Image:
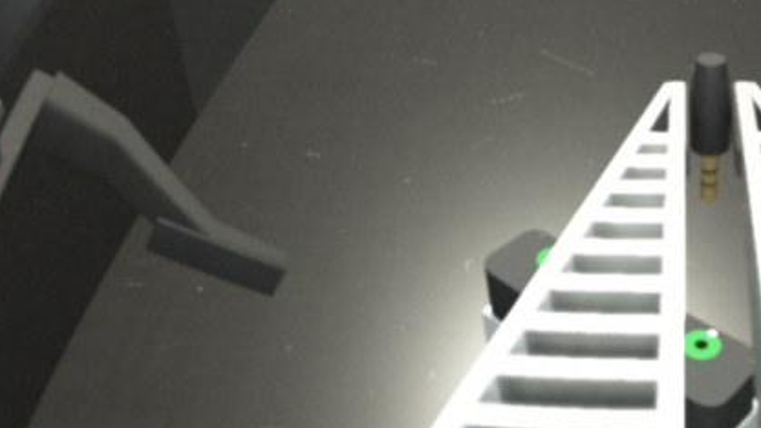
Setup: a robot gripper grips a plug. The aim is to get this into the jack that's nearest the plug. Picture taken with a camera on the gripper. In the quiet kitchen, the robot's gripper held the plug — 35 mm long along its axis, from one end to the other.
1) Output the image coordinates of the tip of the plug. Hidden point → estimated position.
x=708, y=198
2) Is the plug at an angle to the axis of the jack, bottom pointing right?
Yes
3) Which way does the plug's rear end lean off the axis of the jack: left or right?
Left
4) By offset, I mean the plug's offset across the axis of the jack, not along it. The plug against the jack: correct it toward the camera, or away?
away
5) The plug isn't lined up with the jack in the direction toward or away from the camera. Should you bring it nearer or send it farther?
Farther
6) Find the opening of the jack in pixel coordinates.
x=701, y=344
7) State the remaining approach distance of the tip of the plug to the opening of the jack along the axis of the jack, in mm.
49.9 mm
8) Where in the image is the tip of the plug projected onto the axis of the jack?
x=712, y=192
